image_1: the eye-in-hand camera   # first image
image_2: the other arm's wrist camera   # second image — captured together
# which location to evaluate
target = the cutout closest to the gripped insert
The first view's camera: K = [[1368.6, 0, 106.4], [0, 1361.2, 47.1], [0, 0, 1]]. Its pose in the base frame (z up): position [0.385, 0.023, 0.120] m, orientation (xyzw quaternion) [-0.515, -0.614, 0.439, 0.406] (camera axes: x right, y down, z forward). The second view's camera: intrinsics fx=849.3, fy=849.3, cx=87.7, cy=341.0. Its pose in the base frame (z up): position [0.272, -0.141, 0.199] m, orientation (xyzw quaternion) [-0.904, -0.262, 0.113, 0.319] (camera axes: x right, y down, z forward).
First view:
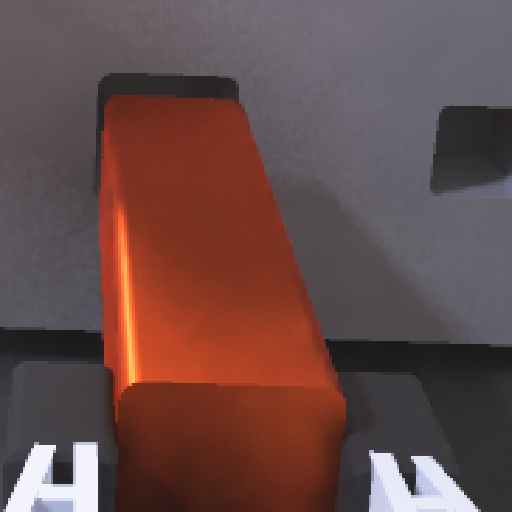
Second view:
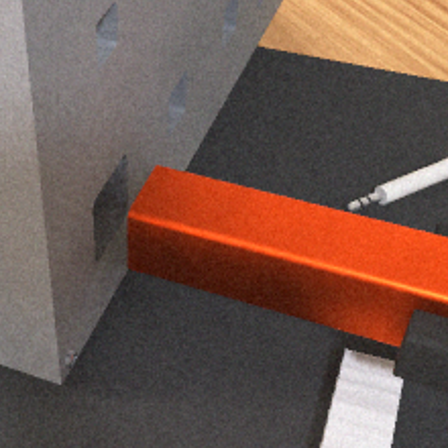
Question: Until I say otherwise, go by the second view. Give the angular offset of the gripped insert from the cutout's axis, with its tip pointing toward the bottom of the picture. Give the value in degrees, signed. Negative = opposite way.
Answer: 0
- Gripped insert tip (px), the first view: (171, 162)
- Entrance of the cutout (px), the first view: (165, 140)
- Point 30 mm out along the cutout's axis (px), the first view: (177, 214)
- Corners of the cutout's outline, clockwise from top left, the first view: (98, 71), (241, 77), (230, 207), (92, 202)
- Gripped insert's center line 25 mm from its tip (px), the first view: (182, 228)
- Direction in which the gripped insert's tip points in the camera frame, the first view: [-0.02, -0.29, 0.96]
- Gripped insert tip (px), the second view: (142, 217)
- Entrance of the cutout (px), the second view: (110, 209)
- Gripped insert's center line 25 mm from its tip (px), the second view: (231, 241)
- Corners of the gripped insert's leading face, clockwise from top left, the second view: (158, 161), (156, 221), (127, 272), (127, 212)
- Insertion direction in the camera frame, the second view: [-0.91, -0.29, 0.29]
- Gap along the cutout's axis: 9.3 mm
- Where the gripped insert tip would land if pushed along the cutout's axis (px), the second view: (111, 208)
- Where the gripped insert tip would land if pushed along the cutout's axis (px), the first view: (167, 141)
